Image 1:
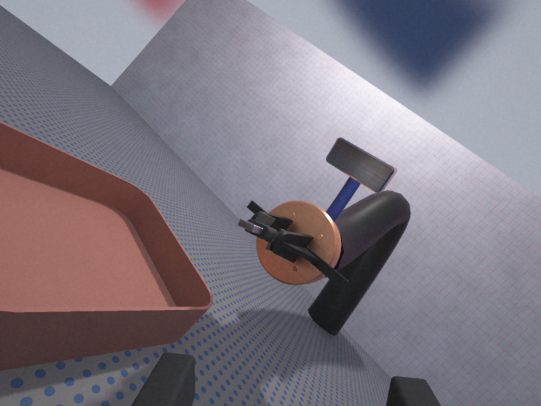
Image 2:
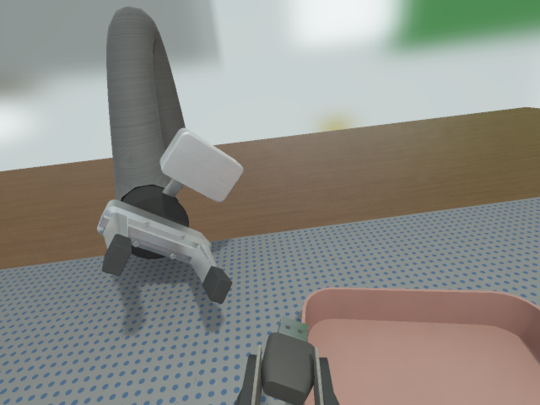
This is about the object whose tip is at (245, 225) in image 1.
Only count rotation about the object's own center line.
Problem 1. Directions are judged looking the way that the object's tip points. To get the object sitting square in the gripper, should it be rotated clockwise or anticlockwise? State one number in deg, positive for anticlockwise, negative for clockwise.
15

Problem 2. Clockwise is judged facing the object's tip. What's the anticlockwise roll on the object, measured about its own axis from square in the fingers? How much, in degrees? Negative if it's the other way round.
15

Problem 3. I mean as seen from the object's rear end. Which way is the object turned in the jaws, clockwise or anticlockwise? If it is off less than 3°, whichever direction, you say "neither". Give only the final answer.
clockwise
